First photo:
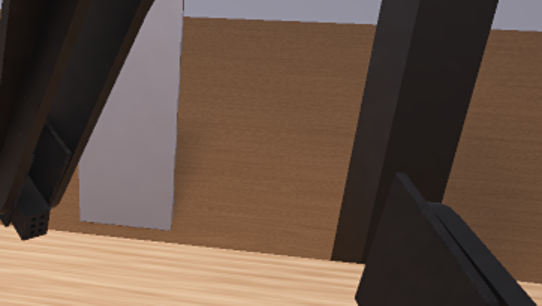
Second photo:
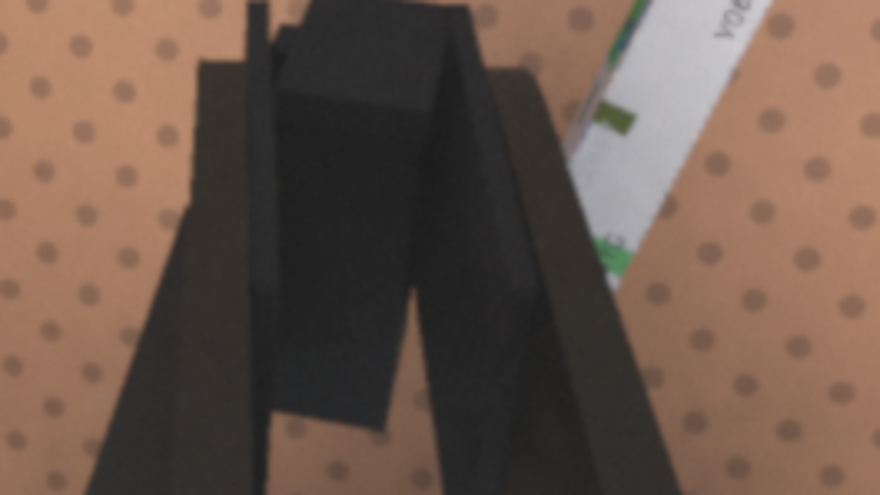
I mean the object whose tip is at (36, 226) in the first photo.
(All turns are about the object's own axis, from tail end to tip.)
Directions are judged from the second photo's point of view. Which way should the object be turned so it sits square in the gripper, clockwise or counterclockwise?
counterclockwise
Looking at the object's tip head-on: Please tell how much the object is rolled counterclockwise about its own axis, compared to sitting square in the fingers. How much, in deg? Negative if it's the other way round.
13
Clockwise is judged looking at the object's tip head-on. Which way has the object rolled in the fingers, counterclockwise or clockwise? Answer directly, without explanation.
counterclockwise
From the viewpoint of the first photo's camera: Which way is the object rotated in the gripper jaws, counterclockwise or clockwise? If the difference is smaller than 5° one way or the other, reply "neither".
counterclockwise
